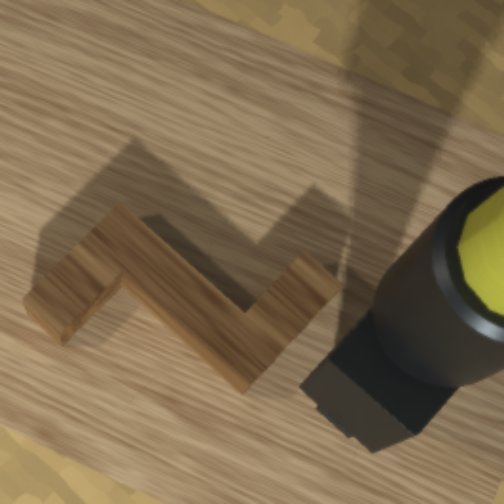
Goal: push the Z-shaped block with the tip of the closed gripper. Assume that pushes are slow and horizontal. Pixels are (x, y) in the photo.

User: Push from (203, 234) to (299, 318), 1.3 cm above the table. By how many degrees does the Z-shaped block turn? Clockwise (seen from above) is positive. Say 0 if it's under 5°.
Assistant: 10
